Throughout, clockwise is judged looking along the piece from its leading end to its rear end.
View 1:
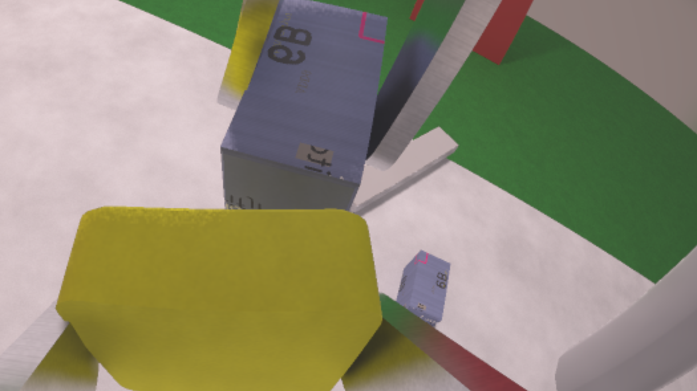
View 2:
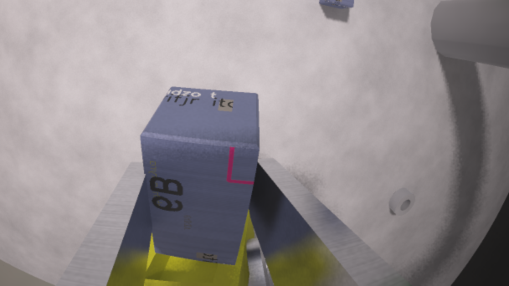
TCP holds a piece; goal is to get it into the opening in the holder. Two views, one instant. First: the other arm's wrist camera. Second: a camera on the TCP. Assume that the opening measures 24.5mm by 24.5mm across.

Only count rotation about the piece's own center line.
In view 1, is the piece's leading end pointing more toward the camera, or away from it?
toward
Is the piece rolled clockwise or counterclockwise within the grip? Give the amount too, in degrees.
counterclockwise, 13°
